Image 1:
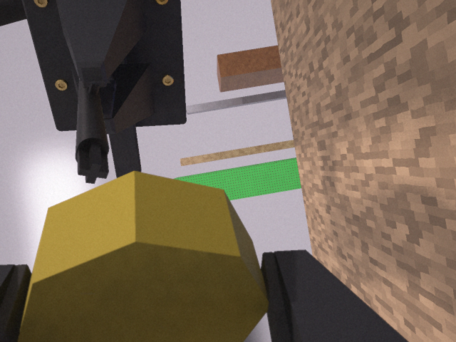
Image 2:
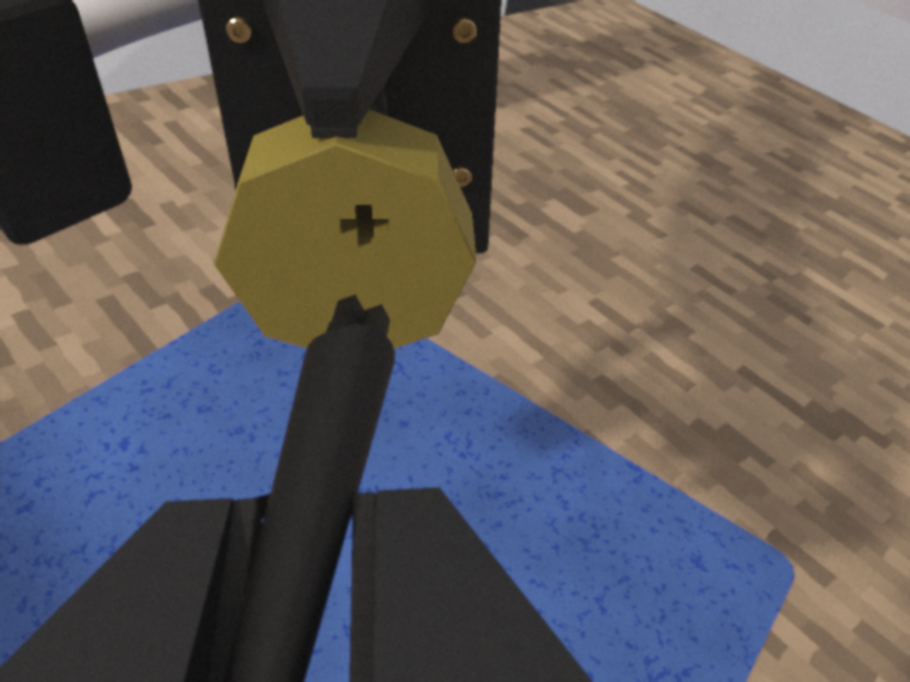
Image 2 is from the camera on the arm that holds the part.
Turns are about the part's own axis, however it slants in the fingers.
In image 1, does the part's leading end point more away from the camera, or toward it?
Toward
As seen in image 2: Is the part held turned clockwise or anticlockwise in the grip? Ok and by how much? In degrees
Anticlockwise, 23 deg
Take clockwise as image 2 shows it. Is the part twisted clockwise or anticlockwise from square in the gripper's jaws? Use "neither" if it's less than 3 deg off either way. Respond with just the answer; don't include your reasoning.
Anticlockwise
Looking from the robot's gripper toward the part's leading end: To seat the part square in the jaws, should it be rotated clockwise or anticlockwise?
Clockwise
